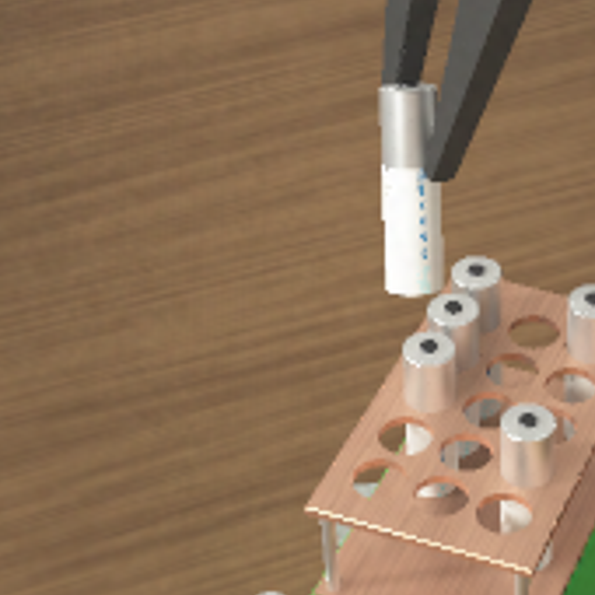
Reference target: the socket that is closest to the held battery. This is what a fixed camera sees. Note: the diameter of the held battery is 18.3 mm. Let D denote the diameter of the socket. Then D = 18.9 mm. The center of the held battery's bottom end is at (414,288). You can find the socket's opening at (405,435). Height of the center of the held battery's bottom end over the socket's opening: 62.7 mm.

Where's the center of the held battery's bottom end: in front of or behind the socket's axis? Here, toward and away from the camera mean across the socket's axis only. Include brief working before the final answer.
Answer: Bottom at (414,288), socket at (405,435)
Gap along the axis ≈ 62.7 mm
Pushed straight in, it lands at (420,429)
Its miss has a component of 5.9 px away from the viewer
Scale that way ≈ 2.0 px/mm
Offset = 5.9 / 2.0 = 3.0 mm
=> behind
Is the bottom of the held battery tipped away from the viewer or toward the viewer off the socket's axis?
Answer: toward
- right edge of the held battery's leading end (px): (443,288)
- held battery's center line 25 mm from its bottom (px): (412,212)
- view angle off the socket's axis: 46 degrees
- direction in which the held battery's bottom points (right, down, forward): [0.01, 0.94, 0.33]
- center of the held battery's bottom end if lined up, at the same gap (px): (398,295)
